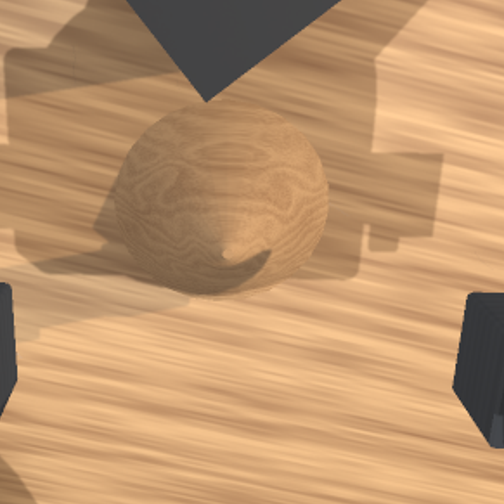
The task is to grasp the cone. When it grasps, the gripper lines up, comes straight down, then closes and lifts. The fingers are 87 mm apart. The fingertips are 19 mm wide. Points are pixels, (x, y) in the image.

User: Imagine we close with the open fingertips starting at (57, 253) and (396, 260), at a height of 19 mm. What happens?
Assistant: It slips out of the fingers as they lift.
